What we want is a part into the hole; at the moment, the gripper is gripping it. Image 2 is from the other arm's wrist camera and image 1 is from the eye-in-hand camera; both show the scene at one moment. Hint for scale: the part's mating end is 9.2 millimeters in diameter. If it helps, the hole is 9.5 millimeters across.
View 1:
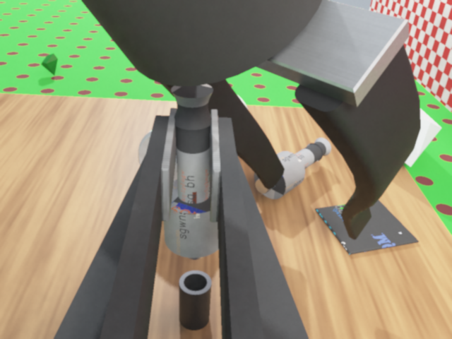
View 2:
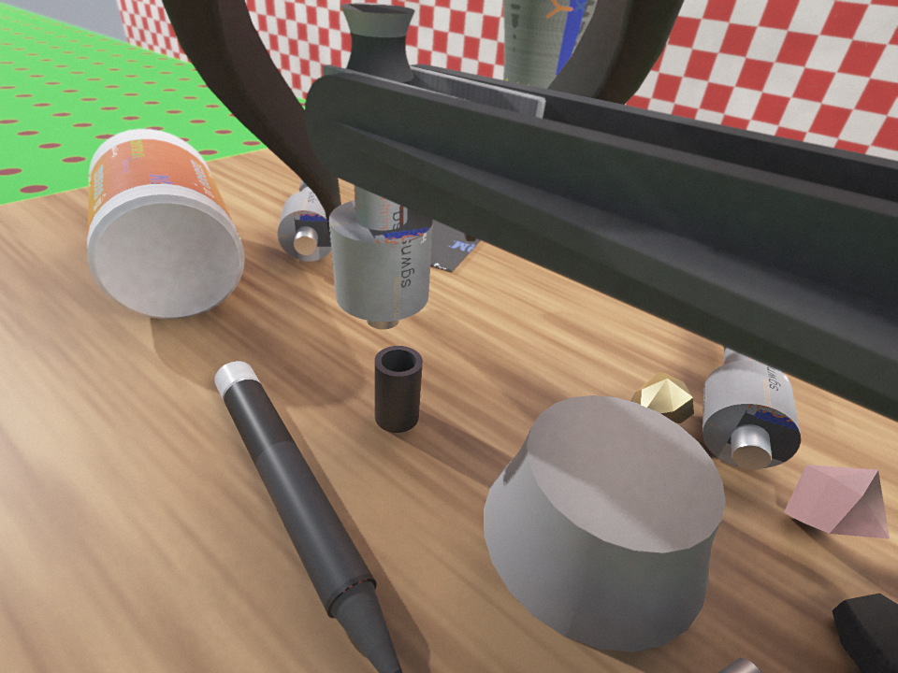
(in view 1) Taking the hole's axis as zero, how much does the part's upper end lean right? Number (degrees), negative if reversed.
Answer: -2
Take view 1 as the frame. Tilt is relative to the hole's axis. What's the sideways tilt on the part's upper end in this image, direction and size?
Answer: Left, 2°
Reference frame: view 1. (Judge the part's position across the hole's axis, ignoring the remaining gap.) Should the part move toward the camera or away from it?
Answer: toward
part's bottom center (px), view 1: [194, 252]
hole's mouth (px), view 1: [195, 282]
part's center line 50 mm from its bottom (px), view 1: [193, 143]
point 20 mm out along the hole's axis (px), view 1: [196, 244]
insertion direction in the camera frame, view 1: [-0.06, 0.84, 0.53]
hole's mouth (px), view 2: [398, 360]
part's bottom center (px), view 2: [383, 319]
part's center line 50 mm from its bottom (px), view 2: [379, 120]
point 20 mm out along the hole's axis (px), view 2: [400, 298]
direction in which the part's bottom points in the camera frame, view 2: [-0.07, 0.78, 0.62]
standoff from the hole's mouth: 11 mm
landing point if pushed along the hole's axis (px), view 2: [382, 352]
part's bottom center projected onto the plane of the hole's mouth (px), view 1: [194, 272]
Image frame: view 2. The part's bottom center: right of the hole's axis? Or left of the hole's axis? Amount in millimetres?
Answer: left, 4 mm
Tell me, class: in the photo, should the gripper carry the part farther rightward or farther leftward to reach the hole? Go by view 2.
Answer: It should carry it farther rightward.
